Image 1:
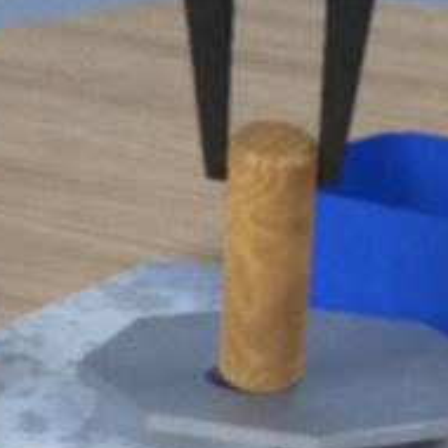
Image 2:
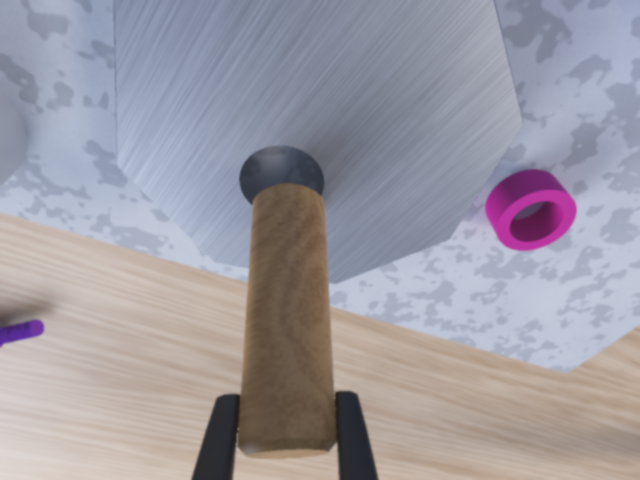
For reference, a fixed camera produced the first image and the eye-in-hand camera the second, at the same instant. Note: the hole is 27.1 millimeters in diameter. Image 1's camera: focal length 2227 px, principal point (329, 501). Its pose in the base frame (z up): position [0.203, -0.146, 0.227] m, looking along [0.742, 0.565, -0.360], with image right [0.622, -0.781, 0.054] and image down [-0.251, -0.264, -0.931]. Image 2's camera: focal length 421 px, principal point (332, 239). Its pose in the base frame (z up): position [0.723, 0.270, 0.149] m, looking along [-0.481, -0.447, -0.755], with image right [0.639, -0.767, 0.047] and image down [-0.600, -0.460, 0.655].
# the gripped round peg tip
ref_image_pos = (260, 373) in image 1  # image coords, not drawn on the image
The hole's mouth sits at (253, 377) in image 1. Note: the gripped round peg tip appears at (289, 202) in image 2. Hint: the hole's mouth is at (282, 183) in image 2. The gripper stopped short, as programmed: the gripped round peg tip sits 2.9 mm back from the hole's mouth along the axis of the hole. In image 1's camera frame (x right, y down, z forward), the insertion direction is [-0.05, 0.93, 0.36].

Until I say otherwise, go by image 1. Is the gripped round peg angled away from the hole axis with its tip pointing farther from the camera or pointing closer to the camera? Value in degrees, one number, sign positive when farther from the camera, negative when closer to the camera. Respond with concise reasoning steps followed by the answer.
If it were straight, the gripped round peg would be seen about 72° from end-on
It's seen about 55° from end-on
Its rear end leans 72 - 55 = 17° closer to the camera, so its tip points farther from the camera
Answer: +17
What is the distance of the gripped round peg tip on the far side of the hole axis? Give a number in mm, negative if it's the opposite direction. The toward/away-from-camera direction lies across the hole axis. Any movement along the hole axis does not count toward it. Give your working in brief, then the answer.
Image 1: tip at (260, 373), hole at (253, 377)
Image 2: tip at (289, 202), hole at (282, 183)
Let g be the gap along the axis, d the offset away from image 1's camera, and s the offset to the right in image 1
s ≈ 2.0 mm
In image 1 it looks 1.1 mm out along the axis: 0.95 g + 0.31 d = 1.1
In image 2 it looks 5.8 mm out along the axis: 0.55 g - 0.83 d - 0.11 s = 5.8
Solving: g = 2.9 mm, d = -5.3 mm
Answer: -5.3
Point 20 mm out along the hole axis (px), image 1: (256, 307)
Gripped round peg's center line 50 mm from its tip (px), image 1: (269, 216)
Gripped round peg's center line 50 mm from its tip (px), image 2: (288, 355)
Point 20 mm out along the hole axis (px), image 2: (279, 222)
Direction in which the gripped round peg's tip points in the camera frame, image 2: [-0.05, -0.85, 0.53]
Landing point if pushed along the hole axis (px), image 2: (289, 197)
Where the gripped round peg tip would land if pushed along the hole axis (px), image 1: (260, 383)
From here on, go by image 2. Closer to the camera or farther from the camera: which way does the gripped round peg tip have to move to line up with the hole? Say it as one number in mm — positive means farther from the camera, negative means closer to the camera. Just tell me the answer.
-5.1
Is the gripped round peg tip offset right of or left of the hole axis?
Right
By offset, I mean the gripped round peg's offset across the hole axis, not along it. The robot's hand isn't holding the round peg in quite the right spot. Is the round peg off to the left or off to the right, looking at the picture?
It's off to the right.
